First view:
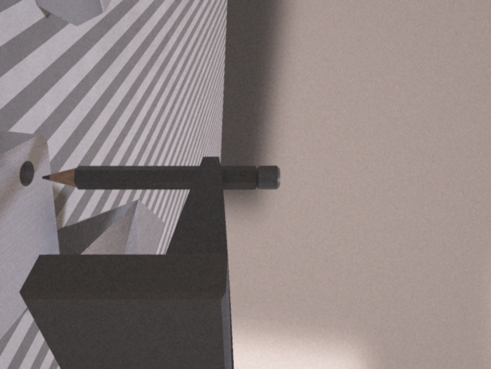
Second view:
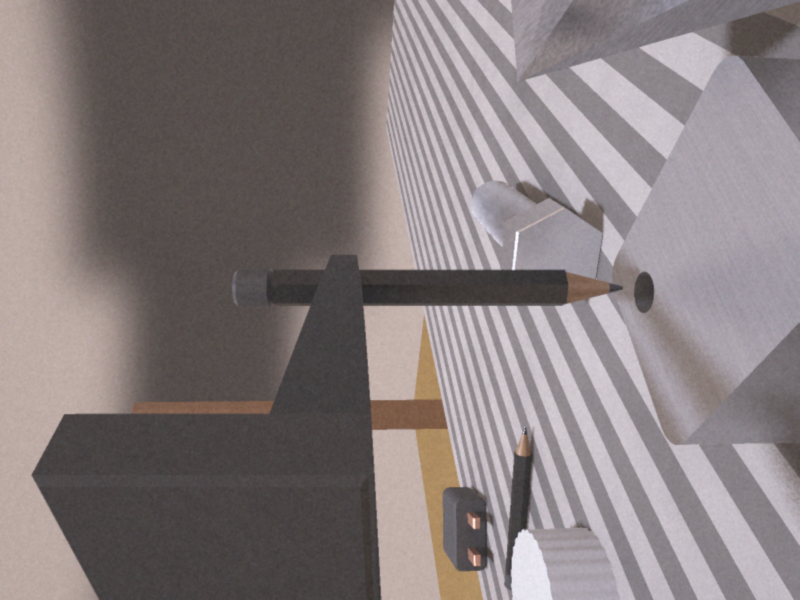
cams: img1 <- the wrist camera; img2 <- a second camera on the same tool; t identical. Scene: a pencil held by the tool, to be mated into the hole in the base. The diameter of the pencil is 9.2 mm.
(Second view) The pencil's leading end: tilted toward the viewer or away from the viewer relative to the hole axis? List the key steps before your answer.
If it were straight, the pencil would be seen about 65° from end-on
It's seen about 71° from end-on
Its tail end leans 71 - 65 = 6° away from the viewer, so its leading end points toward the viewer
=> toward
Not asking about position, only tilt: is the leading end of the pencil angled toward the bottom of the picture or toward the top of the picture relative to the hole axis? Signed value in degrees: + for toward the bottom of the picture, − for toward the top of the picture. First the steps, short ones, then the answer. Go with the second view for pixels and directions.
Leading end at (622, 287)
50 mm back along its center line: (408, 287)
If it were straight, that would be at (410, 285)
The difference has a component of 2.2 px toward the bottom of the picture
At about 4.36 px/mm, that's 2.2 / 4.36 = 0.5 mm
Its tail end leans asin(0.5 / 50) = 1° that way, so its leading end points toward the top of the picture
=> -1
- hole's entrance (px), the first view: (27, 173)
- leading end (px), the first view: (42, 177)
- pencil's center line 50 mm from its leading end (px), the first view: (173, 177)
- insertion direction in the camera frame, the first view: [-0.99, -0.11, 0.02]
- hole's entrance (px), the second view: (643, 292)
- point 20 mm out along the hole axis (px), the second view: (561, 291)
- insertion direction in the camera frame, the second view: [0.99, 0.01, 0.11]
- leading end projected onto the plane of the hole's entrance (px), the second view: (645, 288)
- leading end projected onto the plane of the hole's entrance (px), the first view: (28, 175)
